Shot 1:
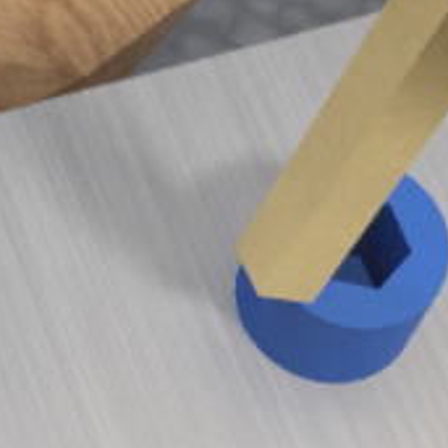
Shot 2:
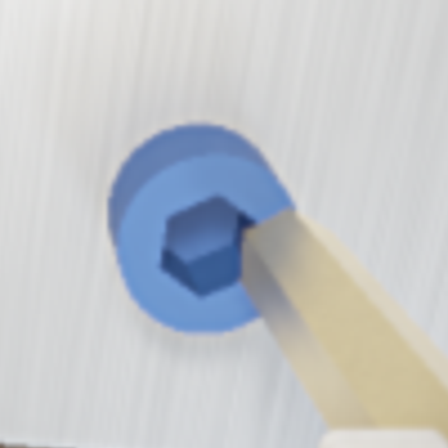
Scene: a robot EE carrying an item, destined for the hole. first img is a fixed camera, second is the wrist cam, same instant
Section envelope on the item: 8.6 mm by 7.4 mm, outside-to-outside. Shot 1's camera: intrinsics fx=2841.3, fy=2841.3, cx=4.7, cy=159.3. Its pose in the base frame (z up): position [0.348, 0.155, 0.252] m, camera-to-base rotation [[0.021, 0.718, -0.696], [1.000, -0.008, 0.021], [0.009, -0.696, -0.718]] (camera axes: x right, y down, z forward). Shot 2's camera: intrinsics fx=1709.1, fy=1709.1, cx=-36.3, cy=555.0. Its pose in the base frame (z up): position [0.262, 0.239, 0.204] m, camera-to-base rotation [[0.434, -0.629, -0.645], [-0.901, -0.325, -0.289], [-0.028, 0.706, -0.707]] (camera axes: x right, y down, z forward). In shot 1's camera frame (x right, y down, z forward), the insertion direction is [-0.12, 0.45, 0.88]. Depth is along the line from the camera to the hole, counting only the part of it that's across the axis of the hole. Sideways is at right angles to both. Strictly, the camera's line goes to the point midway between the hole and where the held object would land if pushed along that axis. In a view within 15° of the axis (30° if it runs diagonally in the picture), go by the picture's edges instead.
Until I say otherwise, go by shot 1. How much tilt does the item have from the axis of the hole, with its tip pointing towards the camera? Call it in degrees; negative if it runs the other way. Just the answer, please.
-2

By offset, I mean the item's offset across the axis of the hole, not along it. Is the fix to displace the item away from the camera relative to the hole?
Yes

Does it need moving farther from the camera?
Yes.

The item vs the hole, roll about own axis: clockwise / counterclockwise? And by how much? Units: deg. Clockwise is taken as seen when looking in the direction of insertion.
6° counterclockwise

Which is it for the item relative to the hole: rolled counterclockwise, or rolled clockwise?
counterclockwise

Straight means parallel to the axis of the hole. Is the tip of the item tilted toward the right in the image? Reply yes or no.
no

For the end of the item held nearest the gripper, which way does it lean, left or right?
right

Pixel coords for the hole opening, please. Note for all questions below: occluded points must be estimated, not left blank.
(356, 240)

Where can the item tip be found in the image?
(285, 258)

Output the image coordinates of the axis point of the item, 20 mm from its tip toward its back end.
(352, 158)

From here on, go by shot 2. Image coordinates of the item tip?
(285, 256)

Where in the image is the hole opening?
(209, 247)

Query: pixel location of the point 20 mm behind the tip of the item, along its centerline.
(333, 319)

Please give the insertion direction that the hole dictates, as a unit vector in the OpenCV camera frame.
[0.00, -0.45, 0.89]

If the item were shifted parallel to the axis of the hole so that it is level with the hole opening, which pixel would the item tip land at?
(284, 255)

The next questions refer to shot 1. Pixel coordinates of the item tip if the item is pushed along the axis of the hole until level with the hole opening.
(284, 260)

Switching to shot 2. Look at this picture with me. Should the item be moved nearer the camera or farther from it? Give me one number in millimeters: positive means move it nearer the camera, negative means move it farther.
+3.8 mm
